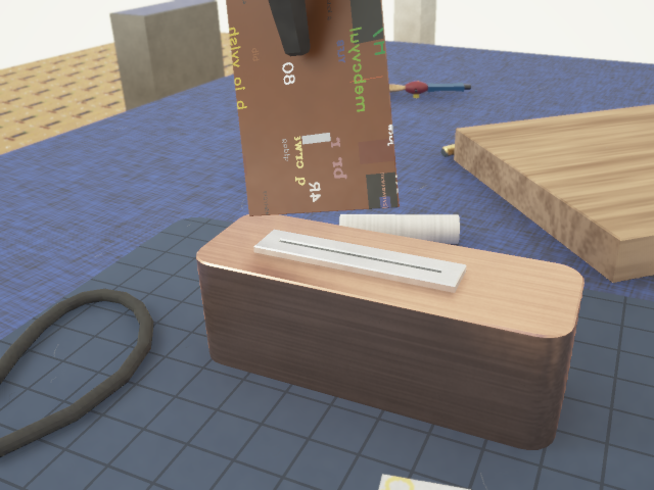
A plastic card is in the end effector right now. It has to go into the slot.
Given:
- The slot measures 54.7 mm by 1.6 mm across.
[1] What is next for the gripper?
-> Swing the plastic card's upper end 4.0° right and 21.3° closer to the camera, pivoting on its tip. Roll it 3.9° counterclockwise, as seen from its upper end. Shift the plastic card 11.2 mm right and 5.8 mm closer to the camera. Then push it straight in.
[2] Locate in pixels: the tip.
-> (319, 212)
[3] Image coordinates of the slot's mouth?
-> (356, 254)
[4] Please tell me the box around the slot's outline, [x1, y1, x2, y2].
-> [280, 239, 439, 271]
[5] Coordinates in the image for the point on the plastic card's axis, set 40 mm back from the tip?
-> (306, 82)
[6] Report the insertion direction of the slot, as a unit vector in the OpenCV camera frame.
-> [0.03, 0.88, 0.47]
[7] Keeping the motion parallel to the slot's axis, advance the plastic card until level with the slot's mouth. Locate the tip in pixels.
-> (320, 246)
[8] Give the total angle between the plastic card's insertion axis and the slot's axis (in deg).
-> 21.7°
